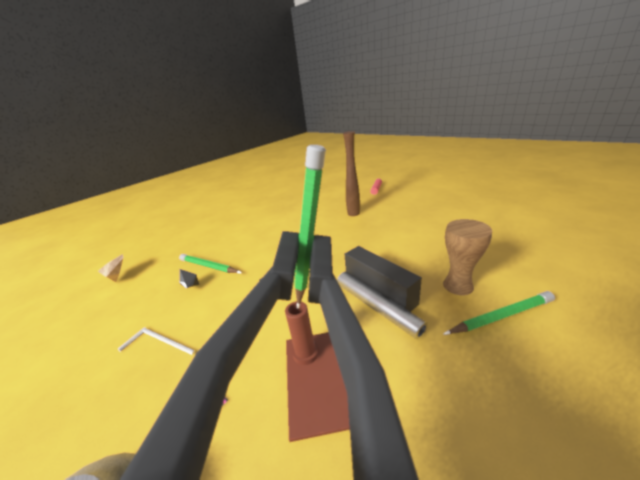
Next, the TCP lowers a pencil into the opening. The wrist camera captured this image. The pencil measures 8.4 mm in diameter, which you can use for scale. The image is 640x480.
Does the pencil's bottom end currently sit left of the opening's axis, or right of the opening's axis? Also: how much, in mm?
1.5 mm right
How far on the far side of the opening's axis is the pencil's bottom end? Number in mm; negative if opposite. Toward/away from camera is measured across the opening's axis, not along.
-3.8
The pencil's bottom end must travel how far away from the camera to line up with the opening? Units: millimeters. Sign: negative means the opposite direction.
3.8
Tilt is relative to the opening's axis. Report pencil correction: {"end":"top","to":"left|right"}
{"end":"top","to":"left"}
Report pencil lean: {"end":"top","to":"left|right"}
{"end":"top","to":"right"}
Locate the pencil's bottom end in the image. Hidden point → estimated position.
(298, 307)
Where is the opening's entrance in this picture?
(296, 308)
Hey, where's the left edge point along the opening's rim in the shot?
(287, 310)
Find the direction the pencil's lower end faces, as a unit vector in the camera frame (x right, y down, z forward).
[-0.12, 0.86, 0.50]
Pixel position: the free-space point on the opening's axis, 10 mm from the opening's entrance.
(293, 297)
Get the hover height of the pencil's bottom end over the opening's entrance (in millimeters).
4.1
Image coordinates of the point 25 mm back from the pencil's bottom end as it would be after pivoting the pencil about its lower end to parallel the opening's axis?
(291, 276)
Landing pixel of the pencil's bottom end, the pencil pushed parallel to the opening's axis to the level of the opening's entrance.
(299, 312)
